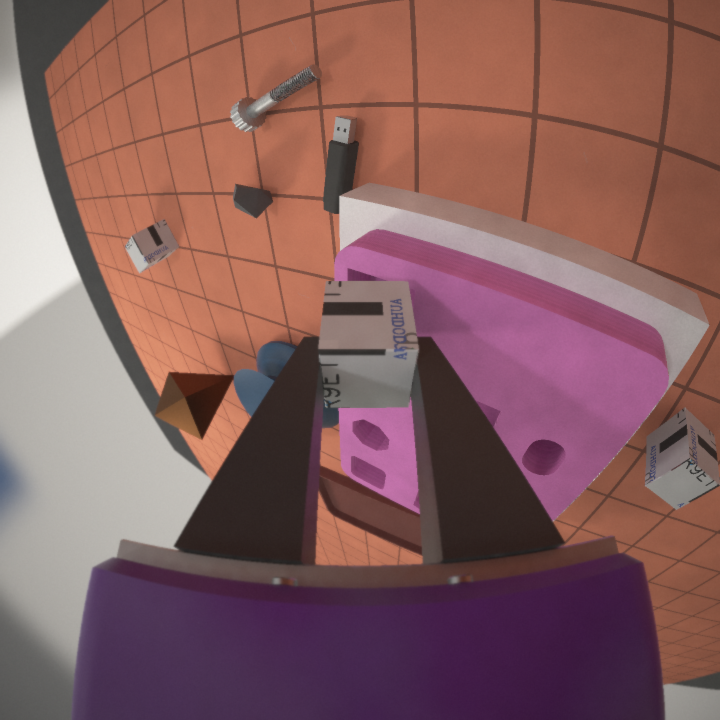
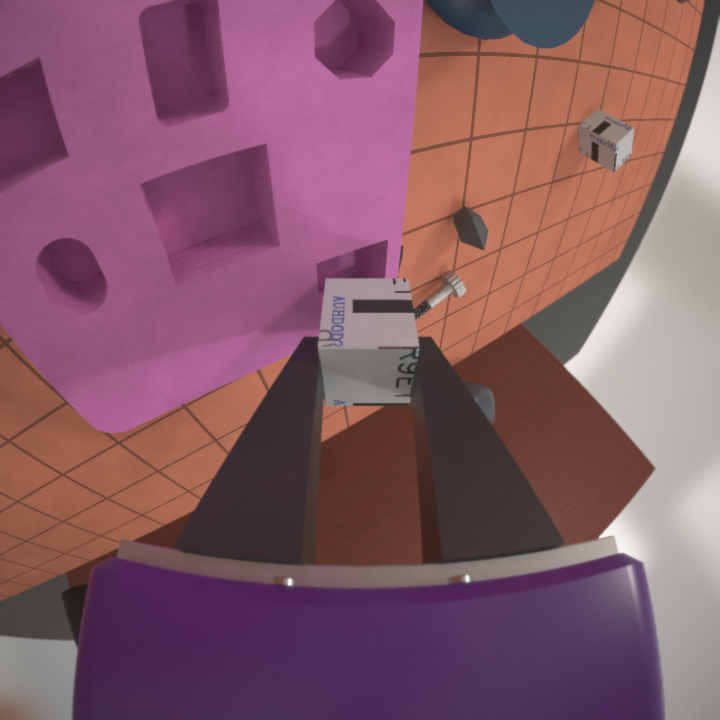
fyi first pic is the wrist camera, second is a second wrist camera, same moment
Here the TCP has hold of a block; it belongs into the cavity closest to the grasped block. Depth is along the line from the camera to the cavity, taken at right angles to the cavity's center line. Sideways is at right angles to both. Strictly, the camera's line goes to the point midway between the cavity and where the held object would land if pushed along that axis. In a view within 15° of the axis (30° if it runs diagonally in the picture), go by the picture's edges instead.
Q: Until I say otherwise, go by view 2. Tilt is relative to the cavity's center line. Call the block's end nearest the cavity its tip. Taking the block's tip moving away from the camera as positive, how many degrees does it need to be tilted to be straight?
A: -21.2°
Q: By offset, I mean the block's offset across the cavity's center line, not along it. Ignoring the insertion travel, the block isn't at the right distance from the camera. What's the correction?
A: Bring it closer to the camera.
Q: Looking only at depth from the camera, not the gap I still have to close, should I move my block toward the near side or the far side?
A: Toward the near side.
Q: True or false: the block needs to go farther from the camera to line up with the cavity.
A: False
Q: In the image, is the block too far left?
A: Yes
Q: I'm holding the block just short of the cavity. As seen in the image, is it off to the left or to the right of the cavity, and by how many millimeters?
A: To the left, 3.1 mm
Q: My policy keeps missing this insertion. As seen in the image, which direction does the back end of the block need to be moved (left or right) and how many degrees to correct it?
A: Right, 24.2 degrees
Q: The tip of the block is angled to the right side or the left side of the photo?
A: It is angled to the right side.
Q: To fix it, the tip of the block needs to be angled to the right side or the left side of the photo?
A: It needs to be angled to the left side.
